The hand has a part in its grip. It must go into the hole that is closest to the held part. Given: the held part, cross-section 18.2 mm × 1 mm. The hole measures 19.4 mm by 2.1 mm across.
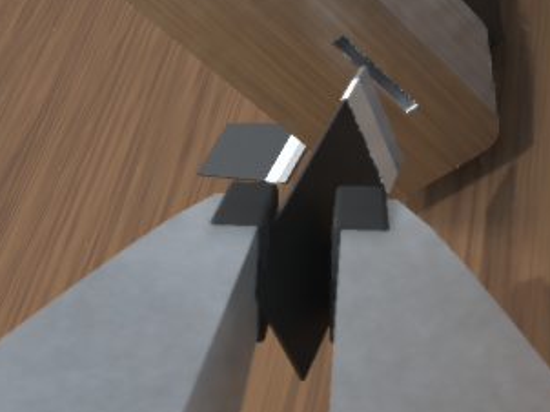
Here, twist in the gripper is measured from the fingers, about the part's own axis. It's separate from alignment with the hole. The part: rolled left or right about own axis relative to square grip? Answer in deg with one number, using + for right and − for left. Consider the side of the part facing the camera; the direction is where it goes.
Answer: -24
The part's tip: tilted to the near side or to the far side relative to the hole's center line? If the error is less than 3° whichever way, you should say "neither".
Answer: far side
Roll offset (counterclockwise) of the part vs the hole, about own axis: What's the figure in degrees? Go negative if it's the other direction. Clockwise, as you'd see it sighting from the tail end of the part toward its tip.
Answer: -19
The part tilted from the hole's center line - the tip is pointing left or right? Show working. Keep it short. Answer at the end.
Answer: Tip at x=382, y=114
50 mm back along its center line: x=276, y=325
If it were straight, that would be at x=381, y=371
The difference has a component of 104.3 px left
At about 7.91 px/mm, that's 104.3 / 7.91 = 13.2 mm
Its tail end leans asin(13.2 / 50) = 15° that way, so its tip points right
So: right
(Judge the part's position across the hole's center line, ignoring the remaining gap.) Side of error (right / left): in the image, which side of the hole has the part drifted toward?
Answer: Right
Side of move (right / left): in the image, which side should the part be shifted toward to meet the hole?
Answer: Left
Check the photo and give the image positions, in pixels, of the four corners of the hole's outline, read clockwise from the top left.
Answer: x=333, y=43, x=342, y=36, x=415, y=105, x=406, y=111
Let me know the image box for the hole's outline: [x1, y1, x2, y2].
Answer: [333, 36, 415, 111]
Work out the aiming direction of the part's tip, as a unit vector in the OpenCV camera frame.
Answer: [0.30, -0.63, 0.72]
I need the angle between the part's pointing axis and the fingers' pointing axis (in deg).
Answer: 27°
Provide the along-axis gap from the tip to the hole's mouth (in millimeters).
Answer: 11.3 mm
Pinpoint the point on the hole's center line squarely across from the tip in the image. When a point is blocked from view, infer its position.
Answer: x=375, y=118
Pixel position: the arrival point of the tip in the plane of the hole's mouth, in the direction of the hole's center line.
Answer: x=382, y=71
